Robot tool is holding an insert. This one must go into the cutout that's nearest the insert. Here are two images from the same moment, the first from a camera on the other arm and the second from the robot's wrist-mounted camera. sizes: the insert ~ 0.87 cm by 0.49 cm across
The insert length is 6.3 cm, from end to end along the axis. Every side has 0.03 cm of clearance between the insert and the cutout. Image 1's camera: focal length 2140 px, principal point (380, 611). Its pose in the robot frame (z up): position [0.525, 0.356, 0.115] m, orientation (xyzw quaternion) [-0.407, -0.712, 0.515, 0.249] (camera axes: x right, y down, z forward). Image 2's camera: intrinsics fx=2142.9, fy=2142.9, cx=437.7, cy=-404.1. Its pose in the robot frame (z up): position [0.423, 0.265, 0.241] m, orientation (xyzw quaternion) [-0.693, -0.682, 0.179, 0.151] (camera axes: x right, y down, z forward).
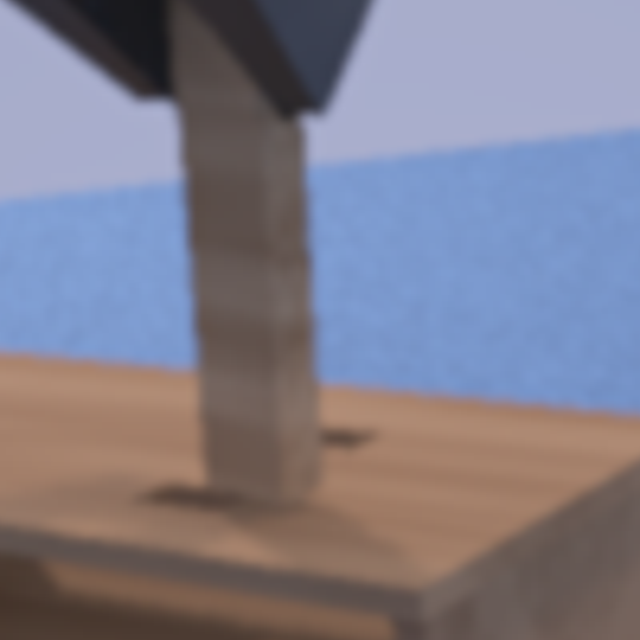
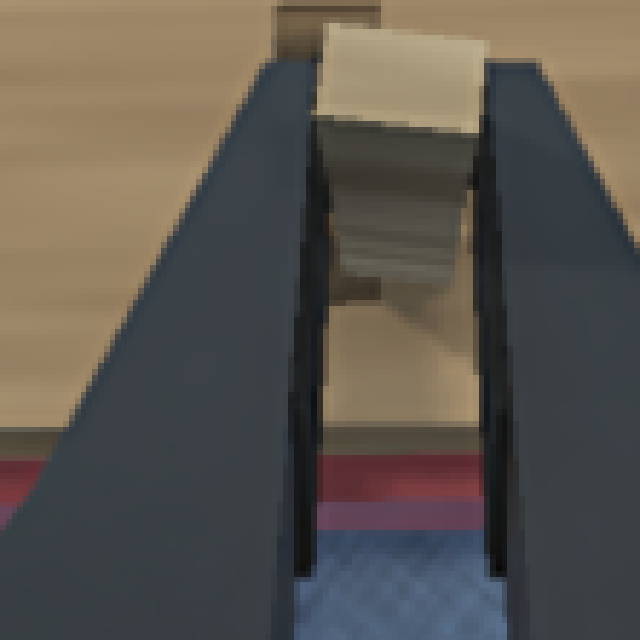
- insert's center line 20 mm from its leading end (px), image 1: (248, 243)
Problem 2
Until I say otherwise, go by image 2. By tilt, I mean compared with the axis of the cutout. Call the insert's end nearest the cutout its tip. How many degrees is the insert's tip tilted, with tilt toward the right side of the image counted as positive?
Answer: -3.2°
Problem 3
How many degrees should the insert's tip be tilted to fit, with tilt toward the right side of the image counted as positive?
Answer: 3.2°
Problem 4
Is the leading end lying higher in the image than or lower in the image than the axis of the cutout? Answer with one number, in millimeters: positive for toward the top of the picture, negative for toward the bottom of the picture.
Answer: +1
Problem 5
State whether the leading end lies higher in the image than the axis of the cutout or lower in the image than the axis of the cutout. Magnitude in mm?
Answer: higher, 1 mm
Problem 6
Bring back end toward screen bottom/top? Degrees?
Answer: Toward screen top, 2.1°
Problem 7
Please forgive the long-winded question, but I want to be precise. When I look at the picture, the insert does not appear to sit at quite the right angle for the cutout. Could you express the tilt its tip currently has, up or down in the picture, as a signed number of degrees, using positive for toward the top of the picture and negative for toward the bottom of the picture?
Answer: +2.1°
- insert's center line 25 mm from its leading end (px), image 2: (401, 196)
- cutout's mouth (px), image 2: (322, 269)
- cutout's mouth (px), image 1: (193, 497)
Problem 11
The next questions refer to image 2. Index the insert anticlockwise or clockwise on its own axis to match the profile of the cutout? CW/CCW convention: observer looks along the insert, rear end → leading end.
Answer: anticlockwise
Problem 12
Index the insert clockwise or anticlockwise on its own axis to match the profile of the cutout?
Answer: anticlockwise
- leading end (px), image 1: (264, 485)
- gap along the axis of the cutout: 1 mm
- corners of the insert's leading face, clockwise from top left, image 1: (204, 483), (245, 466), (324, 486), (283, 505)
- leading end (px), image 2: (401, 248)
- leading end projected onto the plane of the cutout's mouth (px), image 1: (265, 501)
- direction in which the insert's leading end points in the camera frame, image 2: [-0.02, 0.42, 0.91]
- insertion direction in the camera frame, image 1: [0.06, 0.94, 0.35]
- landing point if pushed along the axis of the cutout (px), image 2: (402, 251)
